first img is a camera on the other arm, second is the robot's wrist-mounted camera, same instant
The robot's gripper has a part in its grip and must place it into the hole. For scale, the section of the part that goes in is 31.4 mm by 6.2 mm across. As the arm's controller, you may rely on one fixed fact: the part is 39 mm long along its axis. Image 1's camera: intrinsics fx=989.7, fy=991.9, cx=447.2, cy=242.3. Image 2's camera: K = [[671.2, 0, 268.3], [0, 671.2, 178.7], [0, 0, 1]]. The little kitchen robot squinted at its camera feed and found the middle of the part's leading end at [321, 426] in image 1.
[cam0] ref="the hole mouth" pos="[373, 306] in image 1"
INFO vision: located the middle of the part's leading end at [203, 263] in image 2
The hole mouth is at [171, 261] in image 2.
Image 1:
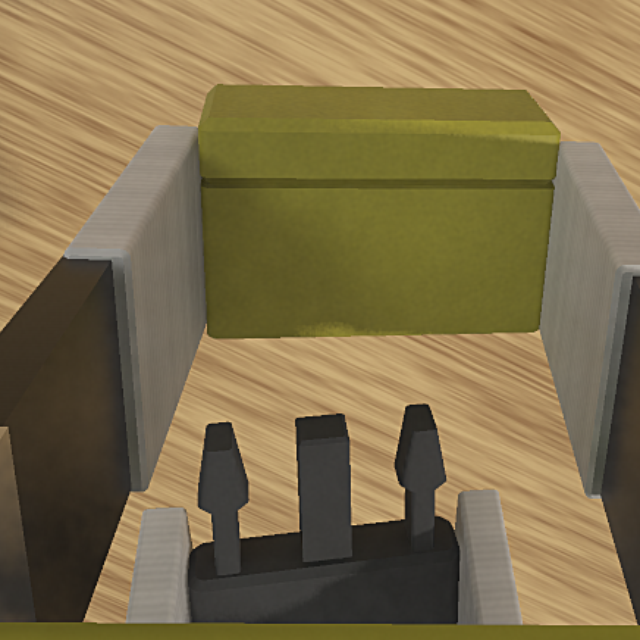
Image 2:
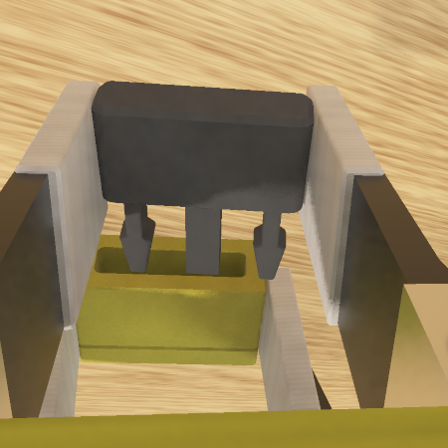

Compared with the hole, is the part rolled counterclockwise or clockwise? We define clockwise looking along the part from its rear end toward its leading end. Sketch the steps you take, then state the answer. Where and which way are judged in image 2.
Across its leading end, its midline runs from [132, 259] to [274, 267]
Matched to the hole, that would run from [131, 262] to [274, 264]
So it's rolled about 4° clockwise
=> clockwise

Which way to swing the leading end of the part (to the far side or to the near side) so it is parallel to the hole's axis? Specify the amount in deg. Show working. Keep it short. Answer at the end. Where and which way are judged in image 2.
Leading end at [203, 263]
30 mm back along its center line: [204, 144]
If it were straight, that would be at [210, 142]
The difference has a component of 2.1 px to the near side
At about 3.54 px/mm, that's 2.1 / 3.54 = 0.6 mm
Its rear end leans asin(0.6 / 30) = 1° that way, so its leading end points to the far side
=> near side, 1°

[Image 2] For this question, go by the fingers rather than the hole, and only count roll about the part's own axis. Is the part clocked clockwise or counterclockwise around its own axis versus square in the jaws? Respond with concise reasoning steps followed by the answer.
Across its leading end, its midline runs from [132, 259] to [274, 267]
Square in the fingers, that would run from [131, 264] to [274, 263]
So it's rolled about 5° clockwise
=> clockwise

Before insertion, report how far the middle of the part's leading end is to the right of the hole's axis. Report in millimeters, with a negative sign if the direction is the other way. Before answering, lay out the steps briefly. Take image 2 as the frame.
Leading end at [203, 263], hole at [171, 261]
Gap along the axis ≈ 11.1 mm
Pushed straight in, it lands at [201, 300]
Its miss has a component of 31.1 px right
Scale that way ≈ 4.69 px/mm
Offset = 31.1 / 4.69 = 6.6 mm
=> 6.6

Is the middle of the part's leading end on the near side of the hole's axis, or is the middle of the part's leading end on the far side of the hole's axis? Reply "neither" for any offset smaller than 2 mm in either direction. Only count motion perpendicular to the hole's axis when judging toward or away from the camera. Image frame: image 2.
near side

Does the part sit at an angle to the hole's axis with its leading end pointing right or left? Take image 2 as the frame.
right

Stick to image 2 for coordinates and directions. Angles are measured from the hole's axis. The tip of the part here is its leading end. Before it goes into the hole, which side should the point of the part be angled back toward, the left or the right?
It should be angled back toward the left.
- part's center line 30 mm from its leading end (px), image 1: [327, 613]
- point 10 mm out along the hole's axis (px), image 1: [371, 372]
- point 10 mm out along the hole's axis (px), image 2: [172, 229]
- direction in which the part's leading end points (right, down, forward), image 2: [-0.07, 0.75, 0.65]
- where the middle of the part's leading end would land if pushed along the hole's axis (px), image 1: [322, 349]
